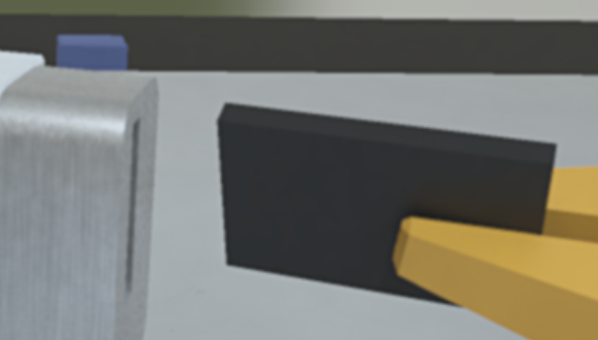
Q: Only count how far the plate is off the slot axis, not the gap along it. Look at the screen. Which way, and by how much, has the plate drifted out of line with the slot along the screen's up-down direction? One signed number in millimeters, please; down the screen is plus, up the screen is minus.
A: -7.5 mm
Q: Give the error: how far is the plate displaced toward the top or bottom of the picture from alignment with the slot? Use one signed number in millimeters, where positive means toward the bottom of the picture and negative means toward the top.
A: -7.5 mm
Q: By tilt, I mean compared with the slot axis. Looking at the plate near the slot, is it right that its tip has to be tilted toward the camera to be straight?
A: Yes
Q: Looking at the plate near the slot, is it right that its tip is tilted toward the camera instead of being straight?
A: No
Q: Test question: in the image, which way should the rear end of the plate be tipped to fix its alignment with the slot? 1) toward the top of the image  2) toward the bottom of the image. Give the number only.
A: 1
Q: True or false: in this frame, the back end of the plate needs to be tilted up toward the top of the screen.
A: True
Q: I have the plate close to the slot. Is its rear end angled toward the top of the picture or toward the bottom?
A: Bottom
